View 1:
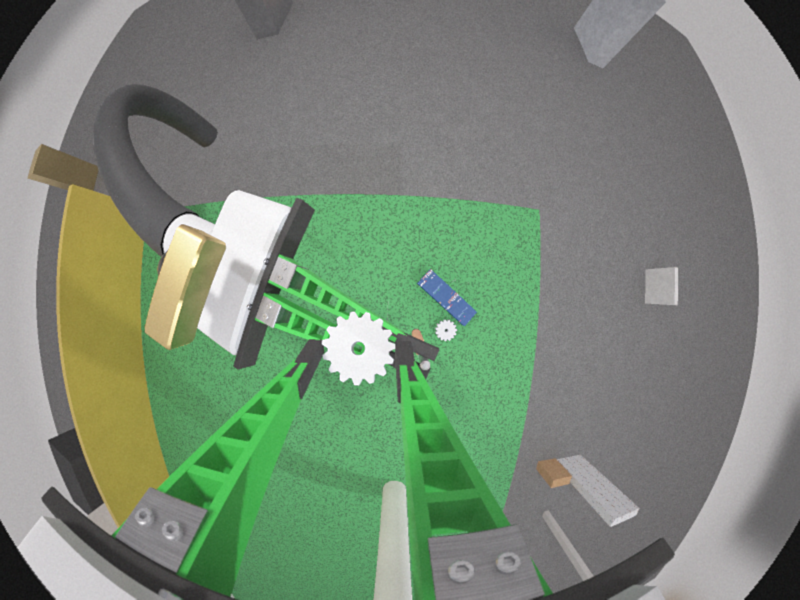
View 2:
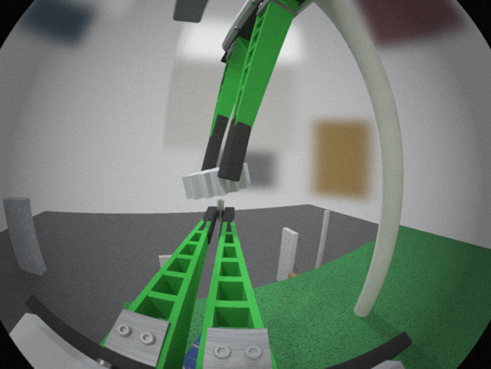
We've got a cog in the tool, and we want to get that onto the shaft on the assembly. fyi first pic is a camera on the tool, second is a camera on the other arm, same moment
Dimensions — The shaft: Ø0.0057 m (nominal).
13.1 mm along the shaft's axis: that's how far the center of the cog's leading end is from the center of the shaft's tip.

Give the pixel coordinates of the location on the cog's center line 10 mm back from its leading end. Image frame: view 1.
[358, 348]

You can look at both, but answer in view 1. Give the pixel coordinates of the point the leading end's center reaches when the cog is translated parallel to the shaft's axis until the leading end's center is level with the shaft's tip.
[363, 344]

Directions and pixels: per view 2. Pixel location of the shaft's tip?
[220, 198]

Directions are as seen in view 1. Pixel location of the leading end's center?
[360, 348]

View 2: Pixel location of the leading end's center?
[218, 190]

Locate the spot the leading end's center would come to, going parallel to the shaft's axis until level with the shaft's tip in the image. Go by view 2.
[218, 212]

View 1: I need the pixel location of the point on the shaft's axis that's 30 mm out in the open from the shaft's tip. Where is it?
[429, 380]

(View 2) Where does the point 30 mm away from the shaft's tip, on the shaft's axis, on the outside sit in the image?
[221, 159]

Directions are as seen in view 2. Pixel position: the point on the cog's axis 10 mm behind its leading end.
[214, 172]

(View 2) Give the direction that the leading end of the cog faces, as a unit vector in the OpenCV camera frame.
[0.18, 0.97, 0.16]

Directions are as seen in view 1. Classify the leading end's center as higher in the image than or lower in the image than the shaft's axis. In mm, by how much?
Higher, 12 mm

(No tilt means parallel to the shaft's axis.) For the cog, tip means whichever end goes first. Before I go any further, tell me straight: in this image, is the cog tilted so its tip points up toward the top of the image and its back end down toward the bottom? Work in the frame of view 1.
No

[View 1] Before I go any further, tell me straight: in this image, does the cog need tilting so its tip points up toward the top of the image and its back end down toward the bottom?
Yes

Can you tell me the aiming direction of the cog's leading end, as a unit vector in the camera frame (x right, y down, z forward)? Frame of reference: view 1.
[-0.05, 0.19, 0.98]

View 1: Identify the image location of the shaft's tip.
[425, 365]

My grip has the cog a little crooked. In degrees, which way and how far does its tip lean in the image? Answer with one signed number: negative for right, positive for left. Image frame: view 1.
3.7°

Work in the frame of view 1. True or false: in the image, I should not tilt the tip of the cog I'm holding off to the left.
True

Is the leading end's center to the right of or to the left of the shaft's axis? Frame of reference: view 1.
Left

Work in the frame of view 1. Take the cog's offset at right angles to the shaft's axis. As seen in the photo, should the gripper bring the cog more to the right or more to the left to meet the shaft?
It should bring it more to the right.

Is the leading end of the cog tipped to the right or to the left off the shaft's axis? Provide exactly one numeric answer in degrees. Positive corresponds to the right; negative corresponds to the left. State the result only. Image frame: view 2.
+12.3

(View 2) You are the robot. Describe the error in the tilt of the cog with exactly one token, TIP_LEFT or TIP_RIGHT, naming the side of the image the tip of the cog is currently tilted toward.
TIP_RIGHT
